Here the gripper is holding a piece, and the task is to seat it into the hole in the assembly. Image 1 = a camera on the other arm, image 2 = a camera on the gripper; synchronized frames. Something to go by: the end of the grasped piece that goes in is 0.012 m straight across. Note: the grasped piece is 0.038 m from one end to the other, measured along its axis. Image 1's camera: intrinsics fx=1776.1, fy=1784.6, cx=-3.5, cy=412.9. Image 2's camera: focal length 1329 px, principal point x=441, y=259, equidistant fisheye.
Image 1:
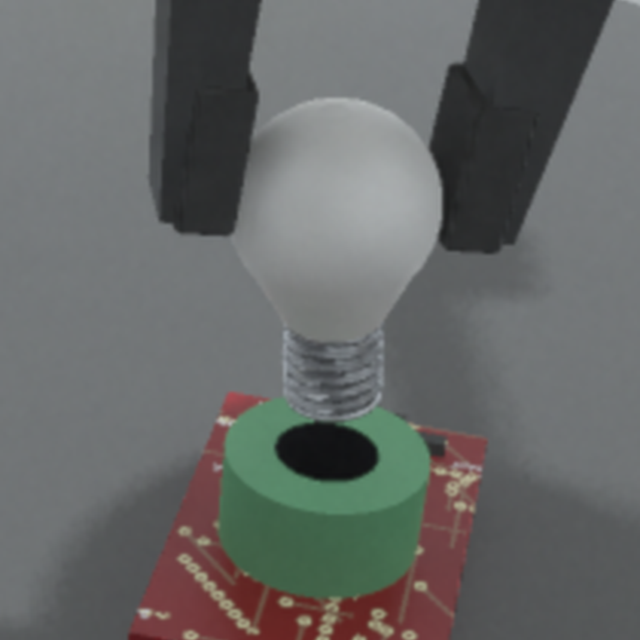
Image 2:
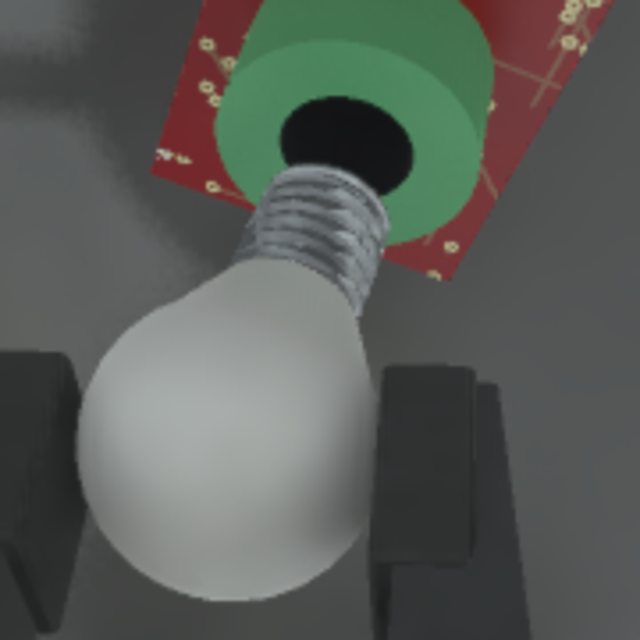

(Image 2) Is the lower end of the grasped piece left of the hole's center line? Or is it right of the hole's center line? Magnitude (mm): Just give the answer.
0.1 mm left
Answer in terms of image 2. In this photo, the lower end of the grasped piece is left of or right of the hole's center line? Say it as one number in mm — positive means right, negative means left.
-0.1
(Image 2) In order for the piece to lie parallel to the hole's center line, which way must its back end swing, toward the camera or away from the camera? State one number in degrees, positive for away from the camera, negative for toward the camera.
-2.9
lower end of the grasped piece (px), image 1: x=332, y=395
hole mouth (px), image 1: x=326, y=451
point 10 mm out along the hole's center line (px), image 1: x=335, y=383
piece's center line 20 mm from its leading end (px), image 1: x=333, y=254
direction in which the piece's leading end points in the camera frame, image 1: [0.11, 0.80, 0.59]
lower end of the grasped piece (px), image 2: x=328, y=210
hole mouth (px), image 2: x=346, y=150
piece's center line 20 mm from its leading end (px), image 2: x=256, y=383
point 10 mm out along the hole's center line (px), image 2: x=325, y=223
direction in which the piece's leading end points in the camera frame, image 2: [0.23, -0.71, 0.67]
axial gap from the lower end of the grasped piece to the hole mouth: 8.3 mm
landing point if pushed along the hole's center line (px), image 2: x=345, y=149
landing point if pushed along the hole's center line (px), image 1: x=325, y=451
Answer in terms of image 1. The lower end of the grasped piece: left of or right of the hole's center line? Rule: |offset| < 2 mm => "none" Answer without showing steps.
none
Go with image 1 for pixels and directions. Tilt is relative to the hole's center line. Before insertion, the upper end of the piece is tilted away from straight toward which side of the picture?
Left
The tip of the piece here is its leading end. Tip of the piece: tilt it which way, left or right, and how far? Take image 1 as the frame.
5.3° to the left
